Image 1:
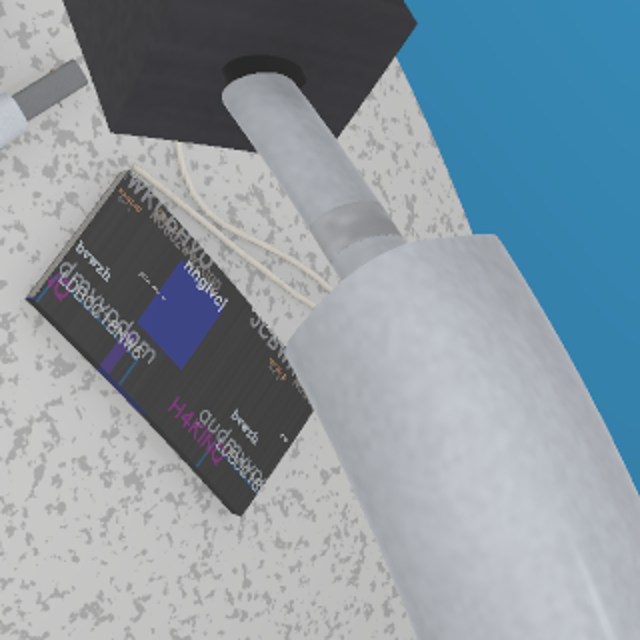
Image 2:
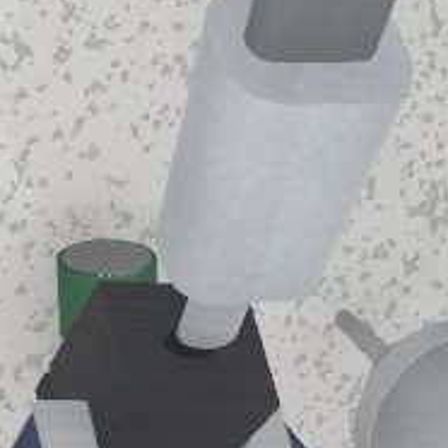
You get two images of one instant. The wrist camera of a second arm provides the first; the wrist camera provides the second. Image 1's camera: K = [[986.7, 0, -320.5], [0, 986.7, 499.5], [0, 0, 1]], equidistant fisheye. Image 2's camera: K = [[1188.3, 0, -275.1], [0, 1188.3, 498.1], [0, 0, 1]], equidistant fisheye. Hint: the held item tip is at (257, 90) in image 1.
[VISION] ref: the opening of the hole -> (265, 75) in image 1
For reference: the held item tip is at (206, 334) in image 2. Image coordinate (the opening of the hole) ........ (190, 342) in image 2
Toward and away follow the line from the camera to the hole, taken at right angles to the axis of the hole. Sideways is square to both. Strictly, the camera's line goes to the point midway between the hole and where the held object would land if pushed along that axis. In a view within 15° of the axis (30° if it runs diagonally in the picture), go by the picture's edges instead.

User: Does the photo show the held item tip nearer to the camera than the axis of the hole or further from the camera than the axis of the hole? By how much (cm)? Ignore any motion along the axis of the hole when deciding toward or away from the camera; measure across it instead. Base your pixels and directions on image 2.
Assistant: further, 0.09 cm

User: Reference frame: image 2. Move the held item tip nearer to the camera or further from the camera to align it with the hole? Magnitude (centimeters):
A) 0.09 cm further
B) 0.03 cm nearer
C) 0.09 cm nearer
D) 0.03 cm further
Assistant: C

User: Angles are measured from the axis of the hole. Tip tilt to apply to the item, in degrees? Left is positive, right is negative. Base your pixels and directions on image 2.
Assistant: +8°

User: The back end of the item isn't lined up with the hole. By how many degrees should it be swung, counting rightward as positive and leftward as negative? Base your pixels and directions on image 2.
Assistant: +8°

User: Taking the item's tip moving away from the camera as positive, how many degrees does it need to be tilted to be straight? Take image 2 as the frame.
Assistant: -11°

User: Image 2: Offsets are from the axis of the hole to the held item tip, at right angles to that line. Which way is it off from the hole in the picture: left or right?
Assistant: Right

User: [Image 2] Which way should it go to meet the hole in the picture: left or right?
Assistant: Left

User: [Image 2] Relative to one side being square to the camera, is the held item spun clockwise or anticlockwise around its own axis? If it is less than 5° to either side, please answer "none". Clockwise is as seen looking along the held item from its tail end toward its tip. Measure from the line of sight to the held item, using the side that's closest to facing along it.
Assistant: anticlockwise
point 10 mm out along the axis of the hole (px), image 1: (318, 197)
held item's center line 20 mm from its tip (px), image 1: (430, 357)
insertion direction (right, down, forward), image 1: [0.00, -0.93, 0.38]
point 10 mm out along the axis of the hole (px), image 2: (230, 287)
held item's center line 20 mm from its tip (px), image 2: (248, 223)
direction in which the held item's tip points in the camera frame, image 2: [0.17, 0.36, 0.92]
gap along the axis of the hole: 0.15 cm
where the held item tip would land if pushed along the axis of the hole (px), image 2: (200, 342)
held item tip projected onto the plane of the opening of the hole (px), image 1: (249, 73)

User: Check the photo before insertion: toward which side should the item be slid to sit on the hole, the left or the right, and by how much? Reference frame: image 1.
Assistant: The right, 0.9 mm
